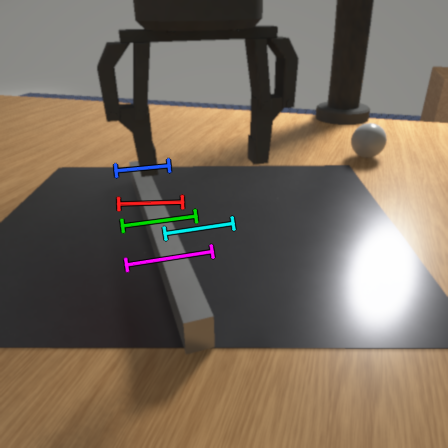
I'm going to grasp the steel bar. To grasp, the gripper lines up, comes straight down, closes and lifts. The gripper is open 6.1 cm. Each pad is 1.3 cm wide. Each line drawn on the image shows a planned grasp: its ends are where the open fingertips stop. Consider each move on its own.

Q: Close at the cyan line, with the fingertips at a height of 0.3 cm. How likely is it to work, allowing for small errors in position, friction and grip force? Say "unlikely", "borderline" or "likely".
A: unlikely

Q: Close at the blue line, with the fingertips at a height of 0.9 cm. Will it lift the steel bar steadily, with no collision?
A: No

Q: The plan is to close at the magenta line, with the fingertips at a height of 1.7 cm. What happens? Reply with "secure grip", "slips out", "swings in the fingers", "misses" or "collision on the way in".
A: swings in the fingers

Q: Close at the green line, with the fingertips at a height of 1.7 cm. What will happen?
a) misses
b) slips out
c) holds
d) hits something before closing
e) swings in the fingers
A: c
